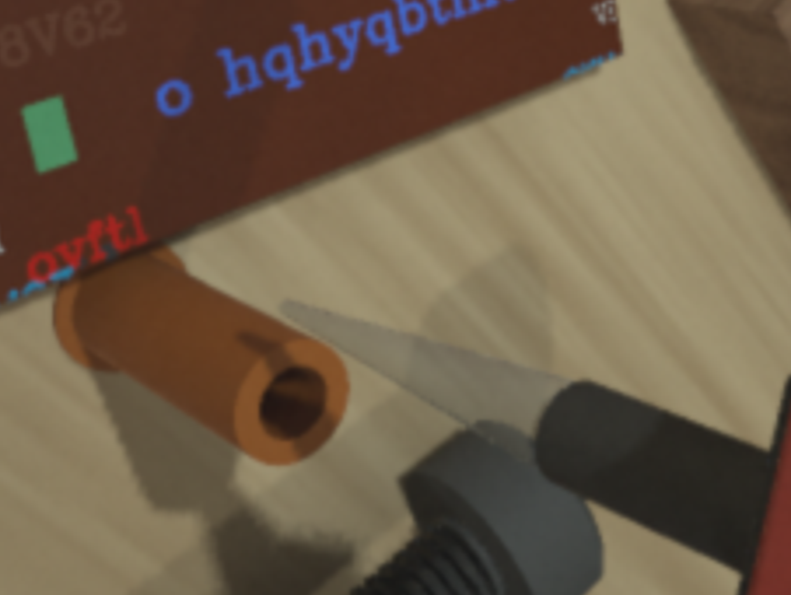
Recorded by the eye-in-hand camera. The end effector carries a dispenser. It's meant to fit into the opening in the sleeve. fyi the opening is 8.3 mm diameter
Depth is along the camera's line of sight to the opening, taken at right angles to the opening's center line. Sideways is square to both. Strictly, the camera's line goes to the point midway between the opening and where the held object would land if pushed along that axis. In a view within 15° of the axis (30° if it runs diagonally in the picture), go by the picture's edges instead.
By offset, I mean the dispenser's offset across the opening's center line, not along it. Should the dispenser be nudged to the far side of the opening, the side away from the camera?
Yes
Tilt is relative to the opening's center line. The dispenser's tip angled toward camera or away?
toward
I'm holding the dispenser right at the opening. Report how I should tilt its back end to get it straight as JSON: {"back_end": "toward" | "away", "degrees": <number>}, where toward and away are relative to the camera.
{"back_end": "toward", "degrees": 2}
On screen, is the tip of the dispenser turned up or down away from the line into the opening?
down
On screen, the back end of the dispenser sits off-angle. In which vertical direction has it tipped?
Up
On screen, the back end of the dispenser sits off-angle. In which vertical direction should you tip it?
Down
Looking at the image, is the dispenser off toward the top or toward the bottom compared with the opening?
It's off toward the top of the image.
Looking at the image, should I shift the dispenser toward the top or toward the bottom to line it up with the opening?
Shift it toward the bottom of the image.
